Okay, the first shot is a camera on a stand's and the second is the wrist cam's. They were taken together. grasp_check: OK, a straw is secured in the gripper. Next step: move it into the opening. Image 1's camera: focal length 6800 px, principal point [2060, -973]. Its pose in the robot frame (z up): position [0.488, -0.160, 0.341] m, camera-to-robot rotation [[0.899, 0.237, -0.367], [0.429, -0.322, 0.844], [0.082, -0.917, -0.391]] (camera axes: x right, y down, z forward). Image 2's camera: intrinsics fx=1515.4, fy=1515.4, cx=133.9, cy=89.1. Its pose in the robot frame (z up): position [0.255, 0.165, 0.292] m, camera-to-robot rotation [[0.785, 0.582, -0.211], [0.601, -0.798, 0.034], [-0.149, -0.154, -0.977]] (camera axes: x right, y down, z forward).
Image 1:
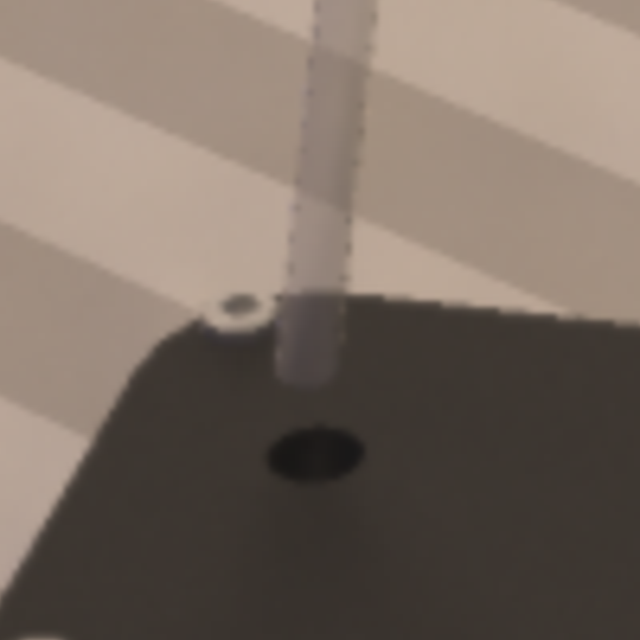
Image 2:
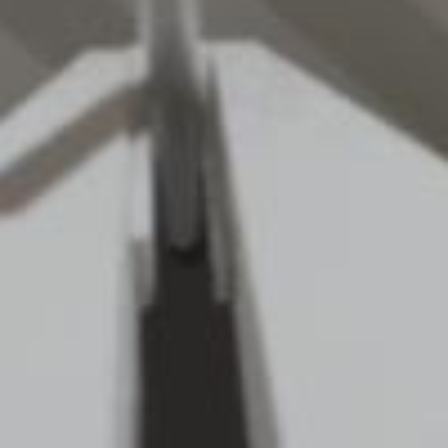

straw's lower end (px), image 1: [305, 370]
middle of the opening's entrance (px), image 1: [315, 454]
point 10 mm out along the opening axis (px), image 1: [312, 335]
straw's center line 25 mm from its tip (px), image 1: [340, 55]
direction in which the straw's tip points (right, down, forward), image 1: [-0.18, 0.93, 0.31]
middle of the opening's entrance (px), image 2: [190, 246]
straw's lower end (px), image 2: [182, 233]
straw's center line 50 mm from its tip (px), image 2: [179, 186]
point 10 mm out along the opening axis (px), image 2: [182, 243]
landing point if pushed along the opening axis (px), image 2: [186, 236]
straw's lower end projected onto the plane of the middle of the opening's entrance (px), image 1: [307, 440]
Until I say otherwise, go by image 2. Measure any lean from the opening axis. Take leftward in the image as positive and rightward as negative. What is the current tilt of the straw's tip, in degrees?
6°
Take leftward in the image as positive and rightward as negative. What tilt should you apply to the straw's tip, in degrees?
-6°
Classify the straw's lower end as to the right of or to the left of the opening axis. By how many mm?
left, 0.6 mm
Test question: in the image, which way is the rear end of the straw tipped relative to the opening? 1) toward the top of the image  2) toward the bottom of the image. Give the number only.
1
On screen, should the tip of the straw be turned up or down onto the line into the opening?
up
